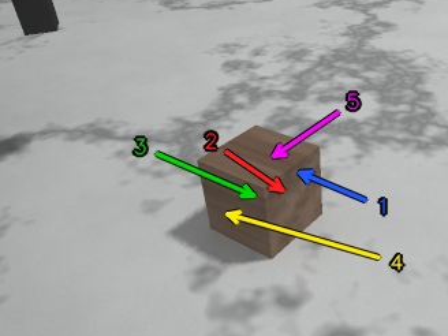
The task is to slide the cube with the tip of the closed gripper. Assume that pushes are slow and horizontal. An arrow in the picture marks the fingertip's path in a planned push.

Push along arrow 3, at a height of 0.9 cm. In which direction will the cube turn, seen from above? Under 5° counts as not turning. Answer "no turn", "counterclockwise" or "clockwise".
no turn
